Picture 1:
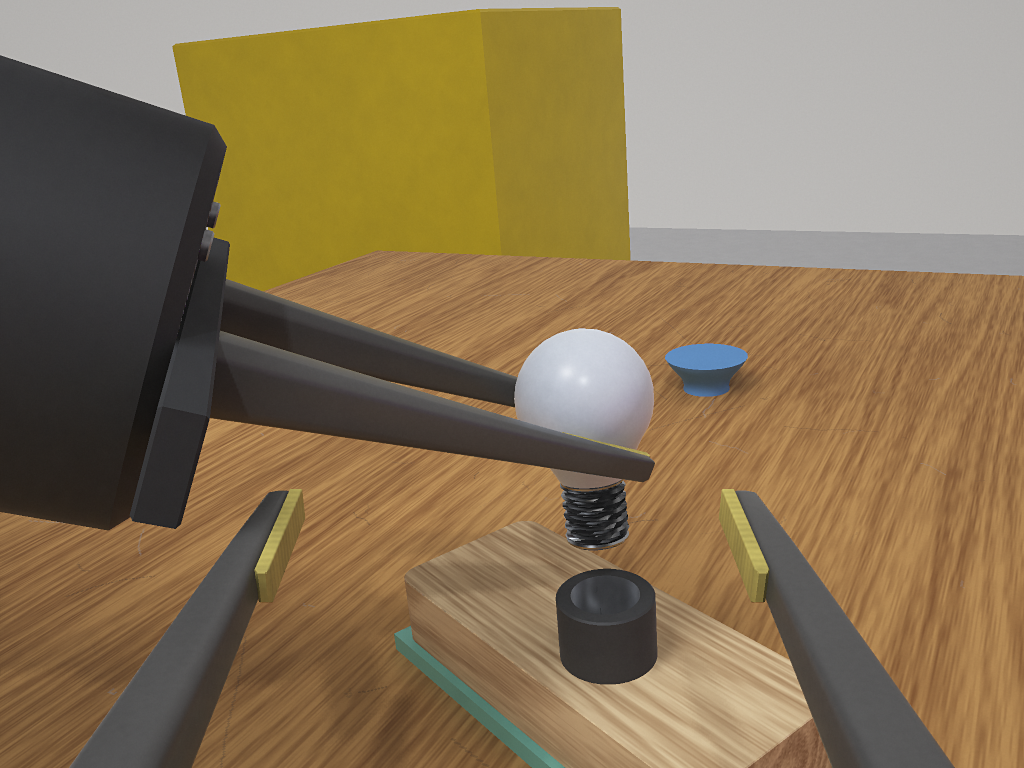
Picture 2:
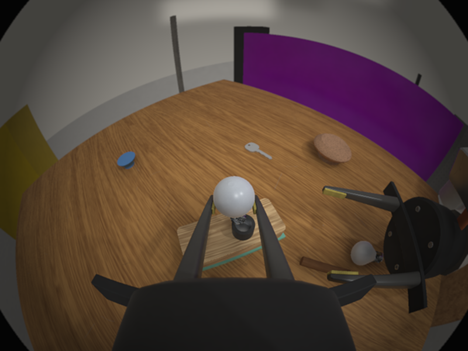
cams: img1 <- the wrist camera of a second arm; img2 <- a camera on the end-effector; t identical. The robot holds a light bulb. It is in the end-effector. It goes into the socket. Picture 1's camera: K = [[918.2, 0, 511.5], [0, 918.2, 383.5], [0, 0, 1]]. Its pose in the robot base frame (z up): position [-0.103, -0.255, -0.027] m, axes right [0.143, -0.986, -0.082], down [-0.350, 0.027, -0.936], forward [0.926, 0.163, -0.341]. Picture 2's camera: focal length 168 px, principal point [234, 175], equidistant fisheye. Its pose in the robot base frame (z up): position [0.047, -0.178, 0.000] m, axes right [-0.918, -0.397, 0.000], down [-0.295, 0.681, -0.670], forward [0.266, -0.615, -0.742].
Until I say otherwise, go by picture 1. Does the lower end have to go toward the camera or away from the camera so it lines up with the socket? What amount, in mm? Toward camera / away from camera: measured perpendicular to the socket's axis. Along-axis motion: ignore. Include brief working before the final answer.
Picture 1: lower end at [598, 538], socket at [605, 594]
Picture 2: lower end at [238, 217], socket at [243, 224]
Let g be the gap along the axis, d the offset away from picture 1's camera, and s the offset to the right in picture 1
s ≈ -0.8 mm
In picture 1 it looks 11.8 mm out along the axis: 0.84 g + 0.55 d = 11.8
In picture 2 it looks -4.8 mm across the axis (right is positive): -0.98 d + 0.2 s = -4.8
Solving: g = 10.9 mm, d = 4.7 mm
Answer: toward, 4.7 mm
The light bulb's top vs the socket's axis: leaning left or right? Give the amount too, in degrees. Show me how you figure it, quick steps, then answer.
Lower end at [598, 538]
30 mm back along its center line: [584, 403]
If it were straight, that would be at [590, 408]
The difference has a component of 6.1 px left
At about 4.88 px/mm, that's 6.1 / 4.88 = 1.2 mm
Its top leans asin(1.2 / 30) = 2° that way, so its lower end points right
Answer: left, 2°
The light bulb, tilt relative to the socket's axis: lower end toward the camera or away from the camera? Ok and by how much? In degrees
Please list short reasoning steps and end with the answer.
Lower end at [598, 538]
30 mm back along its center line: [584, 403]
If it were straight, that would be at [590, 408]
The difference has a component of 6.2 px away from the camera
At about 1.8 px/mm, that's 6.2 / 1.8 = 3.4 mm
Its top leans asin(3.4 / 30) = 7° that way, so its lower end points toward the camera
Answer: toward, 7°
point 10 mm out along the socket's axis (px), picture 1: [602, 553]
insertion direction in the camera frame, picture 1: [0.08, 0.94, 0.34]
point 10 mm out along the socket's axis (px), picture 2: [244, 218]
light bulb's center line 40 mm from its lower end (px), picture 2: [232, 189]
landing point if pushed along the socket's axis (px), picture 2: [238, 223]
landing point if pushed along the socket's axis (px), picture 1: [600, 582]
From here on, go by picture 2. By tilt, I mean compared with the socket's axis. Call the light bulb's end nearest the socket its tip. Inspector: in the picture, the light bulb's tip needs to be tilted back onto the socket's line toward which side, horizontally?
Left
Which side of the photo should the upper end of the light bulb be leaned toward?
The right.
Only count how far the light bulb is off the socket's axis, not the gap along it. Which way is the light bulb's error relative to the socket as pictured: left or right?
Left
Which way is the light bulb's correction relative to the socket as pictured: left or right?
Right
